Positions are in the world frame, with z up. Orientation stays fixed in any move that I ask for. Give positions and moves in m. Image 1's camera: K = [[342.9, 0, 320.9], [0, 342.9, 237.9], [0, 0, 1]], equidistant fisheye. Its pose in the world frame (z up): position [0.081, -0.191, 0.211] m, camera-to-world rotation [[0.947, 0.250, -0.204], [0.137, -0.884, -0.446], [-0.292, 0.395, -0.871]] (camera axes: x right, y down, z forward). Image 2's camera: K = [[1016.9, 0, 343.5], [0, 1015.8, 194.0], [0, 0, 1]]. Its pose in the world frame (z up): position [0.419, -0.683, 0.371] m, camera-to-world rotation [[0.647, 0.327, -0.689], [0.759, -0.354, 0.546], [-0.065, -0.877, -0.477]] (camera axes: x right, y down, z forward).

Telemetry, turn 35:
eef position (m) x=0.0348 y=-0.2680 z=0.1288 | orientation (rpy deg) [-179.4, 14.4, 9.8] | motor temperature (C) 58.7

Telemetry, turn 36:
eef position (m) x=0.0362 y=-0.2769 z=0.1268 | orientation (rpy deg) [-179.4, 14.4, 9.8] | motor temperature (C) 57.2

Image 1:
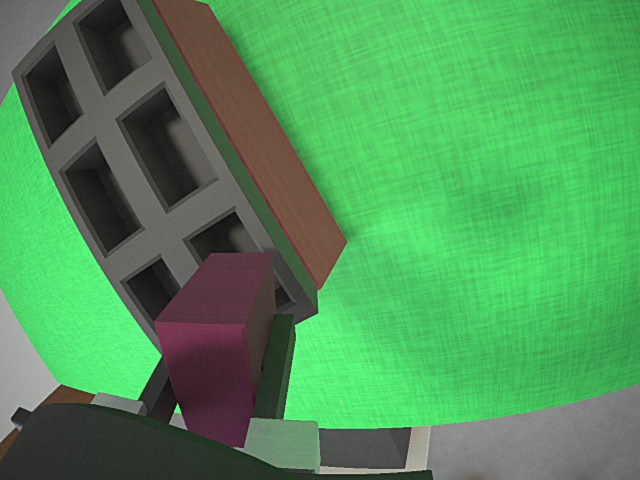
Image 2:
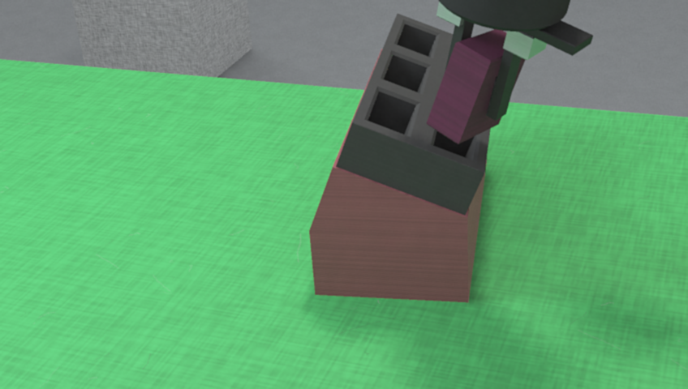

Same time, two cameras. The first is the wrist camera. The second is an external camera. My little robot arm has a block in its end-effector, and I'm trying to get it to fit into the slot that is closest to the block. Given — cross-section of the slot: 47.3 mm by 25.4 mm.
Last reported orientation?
[-179.4, 14.4, 9.8]

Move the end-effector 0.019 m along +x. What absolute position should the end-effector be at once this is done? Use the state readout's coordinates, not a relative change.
x=0.0552 y=-0.2769 z=0.1268

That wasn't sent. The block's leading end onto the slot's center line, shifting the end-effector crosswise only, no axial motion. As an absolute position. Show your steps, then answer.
Now at x=0.0362 y=-0.2769 z=0.1268
Move by x=-0.0067 y=0.0088 z=-0.0002
x: 0.0362 - 0.0067 = 0.0295
y: -0.2769 + 0.0088 = -0.2681
z: 0.1268 - 0.0002 = 0.1266
Answer: x=0.0295 y=-0.2681 z=0.1266
